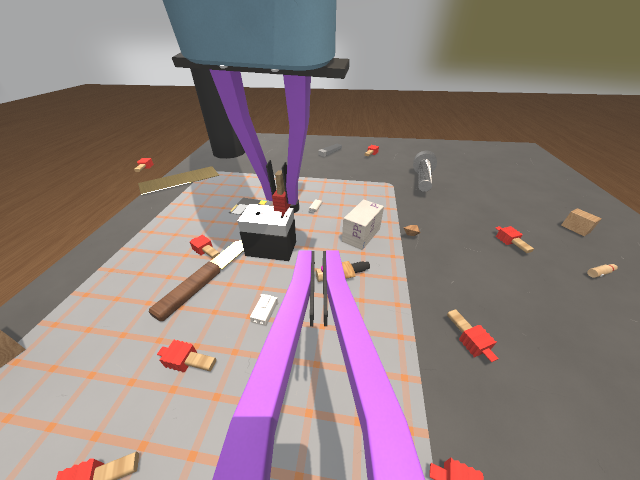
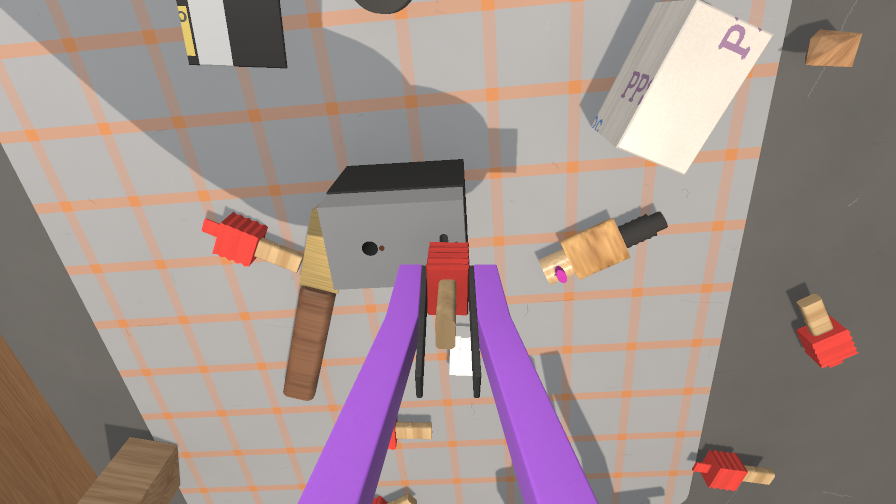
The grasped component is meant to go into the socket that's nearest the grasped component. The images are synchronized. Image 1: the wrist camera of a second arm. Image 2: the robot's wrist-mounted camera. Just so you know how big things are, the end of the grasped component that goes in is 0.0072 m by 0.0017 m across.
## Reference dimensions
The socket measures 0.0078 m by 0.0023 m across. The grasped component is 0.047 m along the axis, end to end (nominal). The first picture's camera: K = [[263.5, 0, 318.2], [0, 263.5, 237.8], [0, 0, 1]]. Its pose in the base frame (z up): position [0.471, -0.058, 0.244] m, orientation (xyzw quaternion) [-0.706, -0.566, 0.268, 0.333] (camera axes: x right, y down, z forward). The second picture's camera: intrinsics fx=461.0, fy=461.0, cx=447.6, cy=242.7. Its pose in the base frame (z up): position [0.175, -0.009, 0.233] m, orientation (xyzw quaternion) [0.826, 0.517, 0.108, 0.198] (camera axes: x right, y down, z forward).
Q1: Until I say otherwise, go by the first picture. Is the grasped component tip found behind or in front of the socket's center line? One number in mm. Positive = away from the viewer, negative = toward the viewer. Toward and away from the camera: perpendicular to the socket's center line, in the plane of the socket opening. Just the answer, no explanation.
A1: -2.4
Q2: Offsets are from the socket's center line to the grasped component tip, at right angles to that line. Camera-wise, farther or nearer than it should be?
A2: Nearer
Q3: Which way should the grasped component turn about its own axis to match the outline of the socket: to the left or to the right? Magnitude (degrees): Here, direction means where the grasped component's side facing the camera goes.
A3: right, 4°
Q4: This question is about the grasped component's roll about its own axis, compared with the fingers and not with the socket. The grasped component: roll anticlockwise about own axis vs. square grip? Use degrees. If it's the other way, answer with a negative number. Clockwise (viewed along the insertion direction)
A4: 0
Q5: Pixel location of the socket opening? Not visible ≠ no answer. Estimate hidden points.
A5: (282, 215)
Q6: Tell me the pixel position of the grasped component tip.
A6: (283, 214)
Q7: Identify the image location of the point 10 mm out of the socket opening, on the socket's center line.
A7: (281, 207)
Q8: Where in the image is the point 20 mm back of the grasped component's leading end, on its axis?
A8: (281, 197)
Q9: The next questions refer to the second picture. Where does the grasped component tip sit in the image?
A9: (449, 253)
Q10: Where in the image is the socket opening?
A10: (444, 244)
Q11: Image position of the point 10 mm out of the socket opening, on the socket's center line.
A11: (443, 257)
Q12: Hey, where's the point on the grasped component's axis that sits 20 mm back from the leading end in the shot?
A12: (448, 282)
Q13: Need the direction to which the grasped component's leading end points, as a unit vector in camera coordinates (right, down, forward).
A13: [0.03, -0.44, 0.90]
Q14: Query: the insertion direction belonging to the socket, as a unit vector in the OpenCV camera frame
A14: [0.03, -0.44, 0.90]
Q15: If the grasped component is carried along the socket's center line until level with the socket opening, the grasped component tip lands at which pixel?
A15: (449, 249)
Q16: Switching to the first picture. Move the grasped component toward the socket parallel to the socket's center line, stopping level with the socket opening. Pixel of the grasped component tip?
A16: (283, 217)
